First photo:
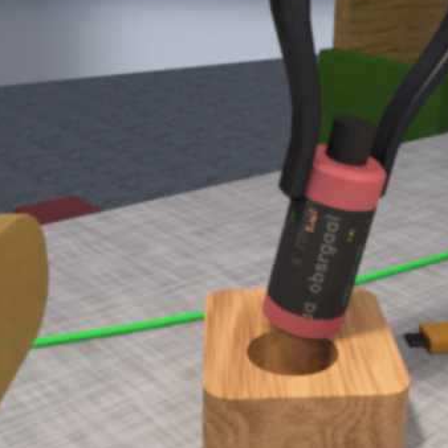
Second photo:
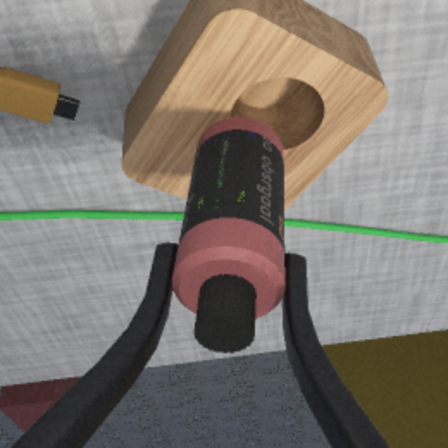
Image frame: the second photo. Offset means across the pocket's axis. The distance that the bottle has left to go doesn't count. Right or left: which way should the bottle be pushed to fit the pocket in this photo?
It should be pushed to the right.
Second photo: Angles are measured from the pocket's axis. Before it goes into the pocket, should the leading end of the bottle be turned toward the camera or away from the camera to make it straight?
toward
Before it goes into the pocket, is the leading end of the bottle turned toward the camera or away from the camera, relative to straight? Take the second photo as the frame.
away
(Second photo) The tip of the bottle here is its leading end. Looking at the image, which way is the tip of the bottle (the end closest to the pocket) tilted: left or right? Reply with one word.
right
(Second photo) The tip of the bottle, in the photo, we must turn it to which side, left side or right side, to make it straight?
left
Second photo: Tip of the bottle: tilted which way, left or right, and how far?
7° to the right
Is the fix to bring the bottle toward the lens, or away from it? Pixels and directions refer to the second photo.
Toward the lens, 9.2 mm.
